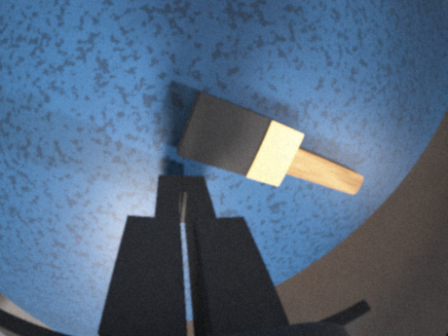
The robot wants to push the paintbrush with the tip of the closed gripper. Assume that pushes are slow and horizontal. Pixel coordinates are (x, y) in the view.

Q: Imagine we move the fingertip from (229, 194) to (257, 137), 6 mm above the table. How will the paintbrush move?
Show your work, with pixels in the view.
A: In the view, it goes mostly up.
The center of mass is at (285, 156).
The push's line passes left of the center of mass.
Pushing up, left of the center of mass, turns it clockwise.
Answer: It slides, and turns clockwise by about 25° (seen from above).
